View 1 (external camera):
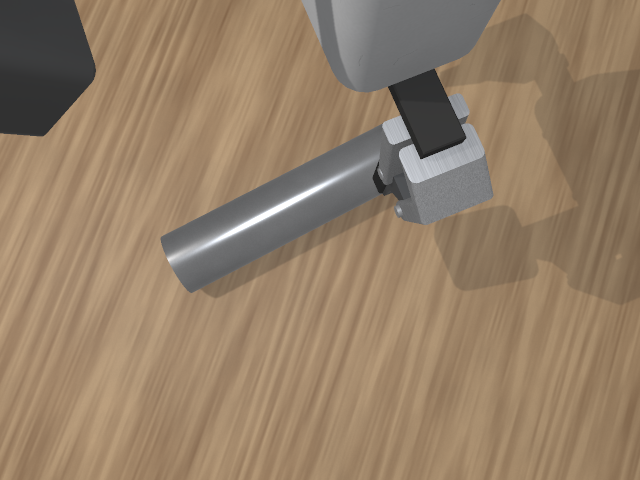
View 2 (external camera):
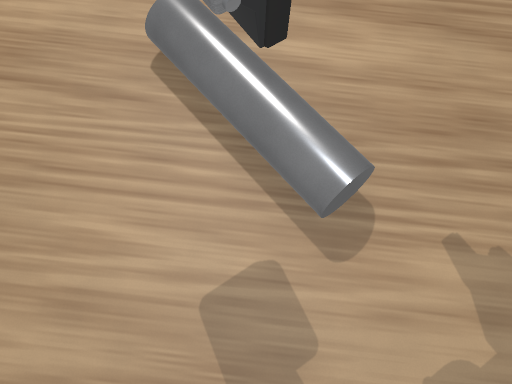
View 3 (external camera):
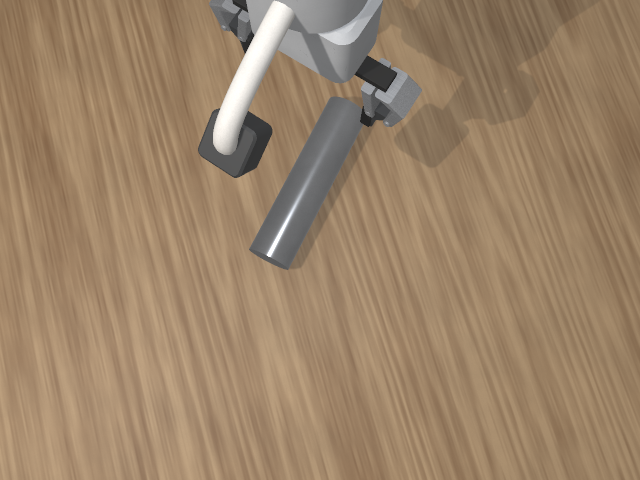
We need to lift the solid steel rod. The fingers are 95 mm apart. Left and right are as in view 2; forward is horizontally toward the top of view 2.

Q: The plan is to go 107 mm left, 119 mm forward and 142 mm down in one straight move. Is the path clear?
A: No.
